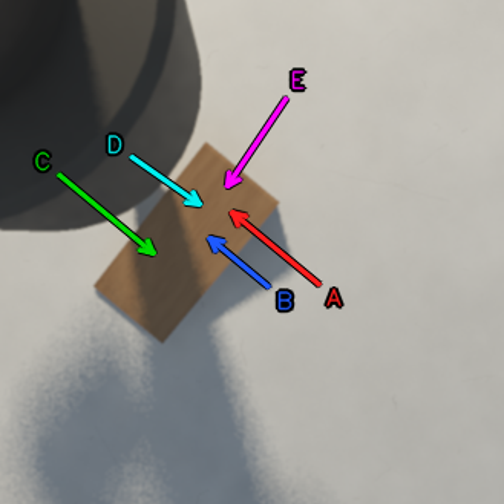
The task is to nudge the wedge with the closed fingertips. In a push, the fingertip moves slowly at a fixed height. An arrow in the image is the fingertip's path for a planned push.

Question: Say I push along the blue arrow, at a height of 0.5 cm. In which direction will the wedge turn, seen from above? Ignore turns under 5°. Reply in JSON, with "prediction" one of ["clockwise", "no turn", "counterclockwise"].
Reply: {"prediction": "no turn"}
